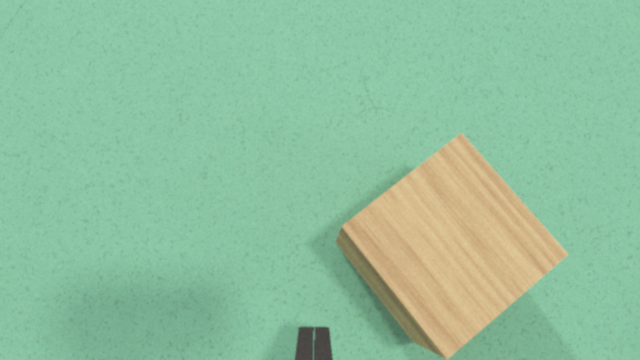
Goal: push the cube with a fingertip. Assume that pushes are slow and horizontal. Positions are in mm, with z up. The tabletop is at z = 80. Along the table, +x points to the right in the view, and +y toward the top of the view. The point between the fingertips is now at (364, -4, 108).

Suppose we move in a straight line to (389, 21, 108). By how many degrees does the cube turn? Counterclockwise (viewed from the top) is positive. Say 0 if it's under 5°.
-9

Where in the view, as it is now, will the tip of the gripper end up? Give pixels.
(385, 258)

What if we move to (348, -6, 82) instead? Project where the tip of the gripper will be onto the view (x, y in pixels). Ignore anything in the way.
(271, 334)

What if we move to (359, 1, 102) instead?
(300, 317)
